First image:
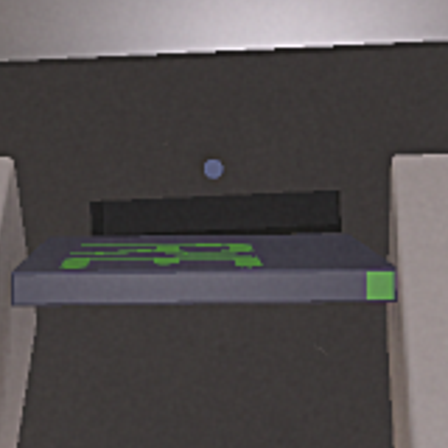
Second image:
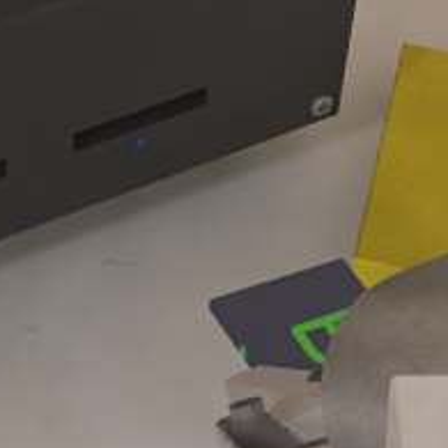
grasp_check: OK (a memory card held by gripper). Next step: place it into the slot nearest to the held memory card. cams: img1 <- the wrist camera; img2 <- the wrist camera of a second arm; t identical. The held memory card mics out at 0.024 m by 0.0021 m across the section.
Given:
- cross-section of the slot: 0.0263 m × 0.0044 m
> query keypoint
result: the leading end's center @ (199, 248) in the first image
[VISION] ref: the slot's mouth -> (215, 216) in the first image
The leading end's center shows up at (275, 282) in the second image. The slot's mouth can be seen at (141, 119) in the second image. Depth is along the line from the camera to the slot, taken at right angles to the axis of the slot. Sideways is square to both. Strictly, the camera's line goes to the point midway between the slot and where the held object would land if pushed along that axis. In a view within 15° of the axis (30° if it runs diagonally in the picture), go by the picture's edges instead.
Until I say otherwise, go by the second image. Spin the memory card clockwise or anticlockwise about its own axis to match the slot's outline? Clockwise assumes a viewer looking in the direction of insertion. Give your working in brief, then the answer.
Across its leading end, its midline runs from (208, 303) to (340, 261)
Matched to the slot, that would run from (208, 305) to (341, 259)
So it's rolled about 2° clockwise
So: anticlockwise
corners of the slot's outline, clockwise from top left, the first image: (89, 201), (339, 189), (341, 232), (91, 243)
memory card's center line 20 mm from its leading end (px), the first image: (203, 270)
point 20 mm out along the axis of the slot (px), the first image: (207, 229)
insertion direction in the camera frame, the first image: [0.02, 0.11, 0.99]
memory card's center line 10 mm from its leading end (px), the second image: (308, 325)
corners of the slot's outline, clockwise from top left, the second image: (73, 133), (207, 86), (205, 105), (72, 152)
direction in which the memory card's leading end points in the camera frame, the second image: [-0.44, -0.61, 0.66]
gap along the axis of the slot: 42.3 mm
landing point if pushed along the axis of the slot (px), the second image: (139, 120)
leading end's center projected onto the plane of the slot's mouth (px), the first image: (218, 216)
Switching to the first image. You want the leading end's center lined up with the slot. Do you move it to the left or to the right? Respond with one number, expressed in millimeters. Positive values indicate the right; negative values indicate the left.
-0.3
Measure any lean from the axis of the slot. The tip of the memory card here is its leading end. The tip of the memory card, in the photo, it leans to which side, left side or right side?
left
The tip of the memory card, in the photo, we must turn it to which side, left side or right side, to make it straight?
right
